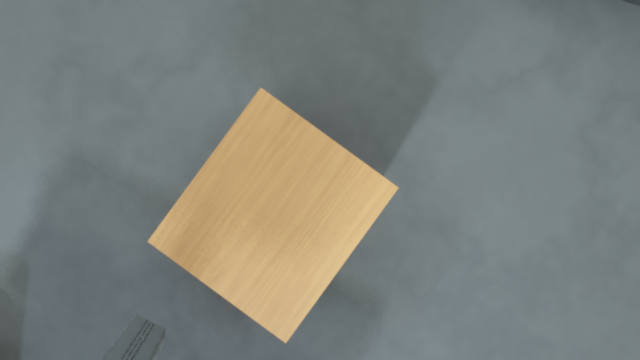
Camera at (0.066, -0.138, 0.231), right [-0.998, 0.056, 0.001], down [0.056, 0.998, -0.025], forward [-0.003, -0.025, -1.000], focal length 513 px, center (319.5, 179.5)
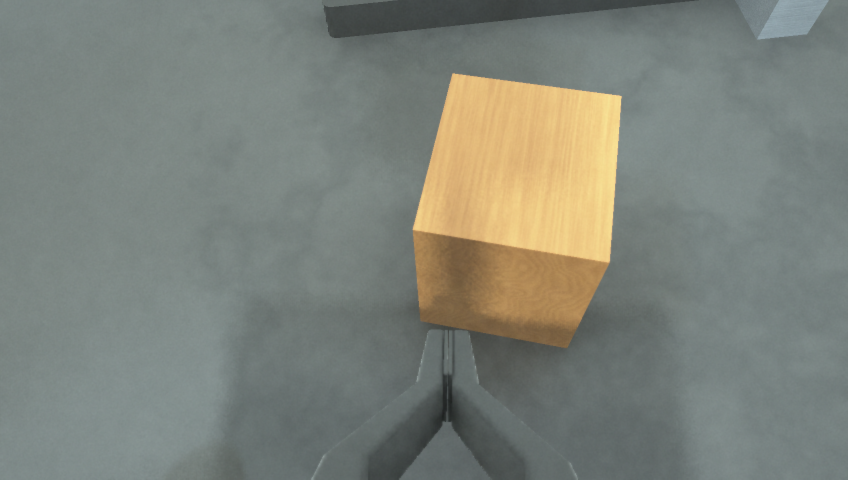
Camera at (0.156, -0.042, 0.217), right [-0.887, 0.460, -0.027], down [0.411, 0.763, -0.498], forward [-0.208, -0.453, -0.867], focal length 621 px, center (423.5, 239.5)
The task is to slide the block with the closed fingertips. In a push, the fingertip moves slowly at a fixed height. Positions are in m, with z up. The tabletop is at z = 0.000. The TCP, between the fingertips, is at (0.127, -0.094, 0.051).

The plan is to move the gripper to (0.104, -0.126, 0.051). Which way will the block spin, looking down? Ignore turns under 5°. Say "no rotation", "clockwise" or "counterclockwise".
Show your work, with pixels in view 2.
The push goes from (448, 352) to (462, 232).
In view 2, it goes mostly up.
The center of mass is at (512, 217). Projected to the push's height, it's at (517, 188).
The push's line passes left of the center of mass.
Pushing up, left of the center of mass, turns it clockwise.
Answer: clockwise

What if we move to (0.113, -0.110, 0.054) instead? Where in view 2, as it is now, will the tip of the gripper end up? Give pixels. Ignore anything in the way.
(464, 278)

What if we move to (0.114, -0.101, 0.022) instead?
(471, 345)

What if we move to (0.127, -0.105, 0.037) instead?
(430, 337)

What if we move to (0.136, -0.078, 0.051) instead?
(446, 419)

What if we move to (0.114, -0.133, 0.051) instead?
(424, 226)

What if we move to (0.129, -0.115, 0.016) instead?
(413, 337)
